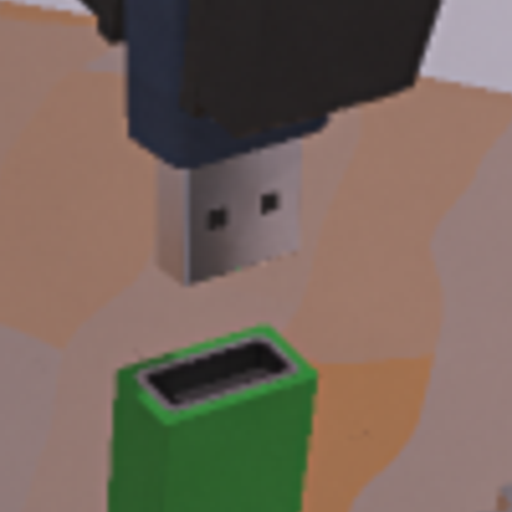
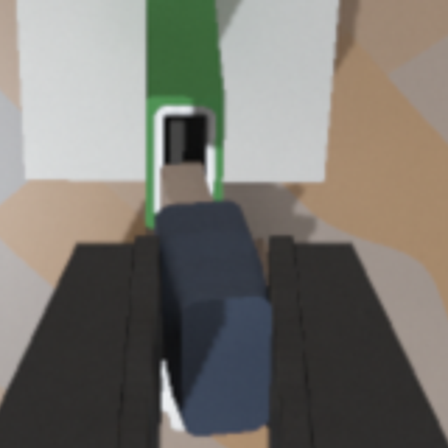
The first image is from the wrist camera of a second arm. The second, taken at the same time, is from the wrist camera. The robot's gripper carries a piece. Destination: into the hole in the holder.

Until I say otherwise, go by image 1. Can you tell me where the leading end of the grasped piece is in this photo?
(228, 259)

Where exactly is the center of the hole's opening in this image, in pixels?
(217, 372)

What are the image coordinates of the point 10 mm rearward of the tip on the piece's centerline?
(229, 154)

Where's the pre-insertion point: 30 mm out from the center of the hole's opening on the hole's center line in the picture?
(246, 77)

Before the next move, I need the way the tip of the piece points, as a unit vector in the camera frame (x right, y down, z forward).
[0.00, 0.81, 0.58]

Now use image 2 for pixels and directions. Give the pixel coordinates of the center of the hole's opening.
(184, 164)

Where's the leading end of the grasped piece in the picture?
(181, 214)

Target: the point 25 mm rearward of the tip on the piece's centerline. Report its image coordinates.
(218, 342)

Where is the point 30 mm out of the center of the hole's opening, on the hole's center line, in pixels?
(190, 306)

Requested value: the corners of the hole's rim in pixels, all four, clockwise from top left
(162, 112), (208, 113), (205, 213), (161, 213)

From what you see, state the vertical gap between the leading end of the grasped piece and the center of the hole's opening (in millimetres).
12.6 mm

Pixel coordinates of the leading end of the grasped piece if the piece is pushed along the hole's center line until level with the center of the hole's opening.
(179, 160)

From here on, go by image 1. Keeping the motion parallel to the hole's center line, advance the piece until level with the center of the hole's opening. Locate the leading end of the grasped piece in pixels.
(217, 377)

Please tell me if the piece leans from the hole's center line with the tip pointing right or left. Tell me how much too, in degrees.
right, 5°

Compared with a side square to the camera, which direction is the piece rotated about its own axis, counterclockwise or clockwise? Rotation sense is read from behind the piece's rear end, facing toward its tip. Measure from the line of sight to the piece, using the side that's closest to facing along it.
counterclockwise

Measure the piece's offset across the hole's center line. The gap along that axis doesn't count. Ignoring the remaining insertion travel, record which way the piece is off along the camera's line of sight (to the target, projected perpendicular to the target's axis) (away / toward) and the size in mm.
Toward, 0.8 mm

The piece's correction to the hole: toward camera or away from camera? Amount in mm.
Away from camera, 0.8 mm.

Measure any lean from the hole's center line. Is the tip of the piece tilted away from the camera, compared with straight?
No

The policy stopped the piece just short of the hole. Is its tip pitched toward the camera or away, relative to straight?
Its tip is pitched toward the camera.
